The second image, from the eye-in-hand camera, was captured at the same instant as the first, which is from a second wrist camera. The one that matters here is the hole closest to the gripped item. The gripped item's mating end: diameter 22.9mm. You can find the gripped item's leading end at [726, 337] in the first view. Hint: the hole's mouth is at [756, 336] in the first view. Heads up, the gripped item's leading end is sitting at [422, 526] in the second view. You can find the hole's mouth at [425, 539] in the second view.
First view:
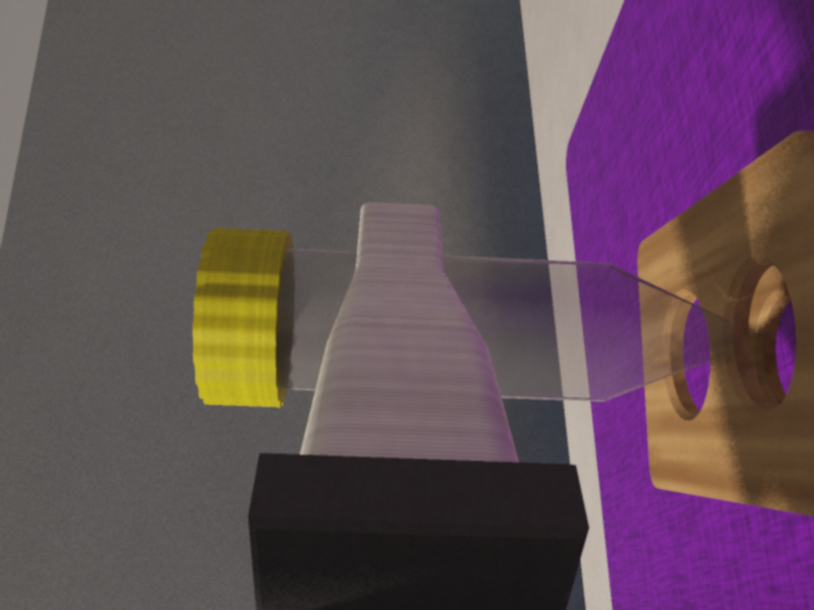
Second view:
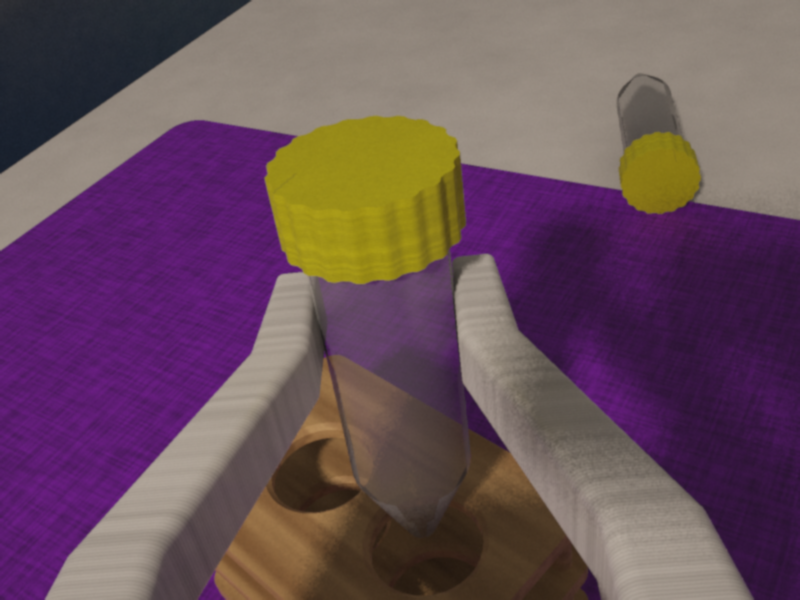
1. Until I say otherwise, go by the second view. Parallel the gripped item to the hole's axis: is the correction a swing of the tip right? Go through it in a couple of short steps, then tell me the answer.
Tip at [422, 526]
50 mm back along its center line: [391, 341]
If it were straight, that would be at [380, 350]
The difference has a component of 12.6 px right
At about 5.91 px/mm, that's 12.6 / 5.91 = 2.1 mm
Its back end leans asin(2.1 / 50) = 2° that way, so its tip points left
Answer: yes
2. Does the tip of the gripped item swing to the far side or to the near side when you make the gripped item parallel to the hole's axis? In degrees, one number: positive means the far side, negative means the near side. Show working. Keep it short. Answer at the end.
Tip at [422, 526]
50 mm back along its center line: [391, 341]
If it were straight, that would be at [380, 350]
The difference has a component of 6.4 px to the far side
At about 3.94 px/mm, that's 6.4 / 3.94 = 1.6 mm
Its back end leans asin(1.6 / 50) = 2° that way, so its tip points to the near side
Answer: 2
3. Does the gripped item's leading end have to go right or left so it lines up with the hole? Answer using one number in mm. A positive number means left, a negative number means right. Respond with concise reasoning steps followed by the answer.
Tip at [422, 526], hole at [425, 539]
Gap along the axis ≈ 5.1 mm
Pushed straight in, it lands at [425, 540]
Its miss has a component of 0.1 px right
Scale that way ≈ 4.78 px/mm
Offset = 0.1 / 4.78 = 0.0 mm
Answer: 0.0
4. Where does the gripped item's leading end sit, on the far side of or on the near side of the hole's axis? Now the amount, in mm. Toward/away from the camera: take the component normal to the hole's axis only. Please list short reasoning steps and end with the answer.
The second view: tip at [422, 526], hole at [425, 539]
The first view: tip at [726, 337], hole at [756, 336]
Let g be the gap along the axis, d the offset away from the second view's camera, and s the offset to the right in the second view
s ≈ 0.0 mm
In the second view it looks 2.7 mm out along the axis: 0.58 g + 0.82 d = 2.7
In the first view it looks 4.6 mm out along the axis: 0.91 g + 0.36 d - 0.21 s = 4.6
Solving: g = 5.2 mm, d = -0.4 mm
Answer: 0.4 mm to the near side
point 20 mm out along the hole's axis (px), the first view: [637, 337]
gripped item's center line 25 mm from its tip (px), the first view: [577, 330]
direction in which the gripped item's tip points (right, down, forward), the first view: [1.00, 0.04, 0.04]
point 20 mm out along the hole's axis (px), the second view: [411, 479]
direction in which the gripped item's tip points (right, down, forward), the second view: [0.12, 0.79, 0.60]
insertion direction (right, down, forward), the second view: [0.16, 0.76, 0.63]
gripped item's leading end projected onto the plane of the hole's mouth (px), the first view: [756, 336]
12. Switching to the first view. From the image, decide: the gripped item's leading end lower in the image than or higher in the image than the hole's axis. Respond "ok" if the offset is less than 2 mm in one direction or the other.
ok
